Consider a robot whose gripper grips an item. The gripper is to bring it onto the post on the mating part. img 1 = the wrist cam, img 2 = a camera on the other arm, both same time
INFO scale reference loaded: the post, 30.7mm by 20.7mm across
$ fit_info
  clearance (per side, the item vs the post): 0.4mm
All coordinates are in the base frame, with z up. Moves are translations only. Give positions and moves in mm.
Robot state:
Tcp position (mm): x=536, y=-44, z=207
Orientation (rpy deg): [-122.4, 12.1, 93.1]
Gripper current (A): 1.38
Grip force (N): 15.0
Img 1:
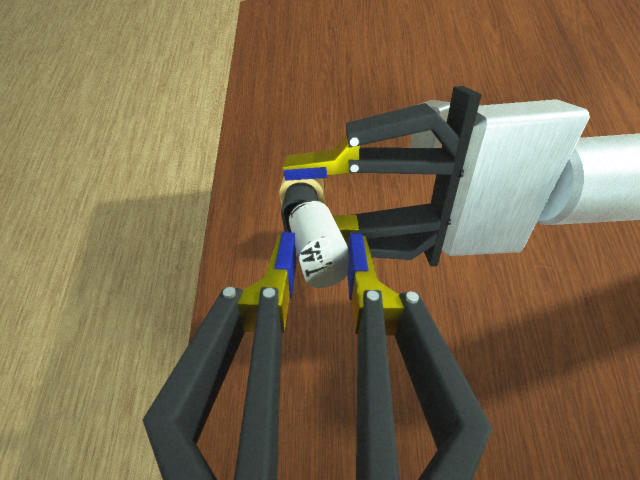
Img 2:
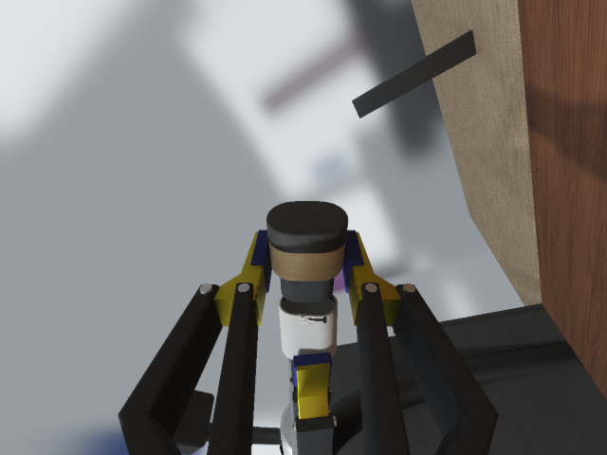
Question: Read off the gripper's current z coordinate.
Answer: 207
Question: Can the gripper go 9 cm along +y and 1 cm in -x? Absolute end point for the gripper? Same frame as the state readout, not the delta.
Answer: x=526, y=46, z=207
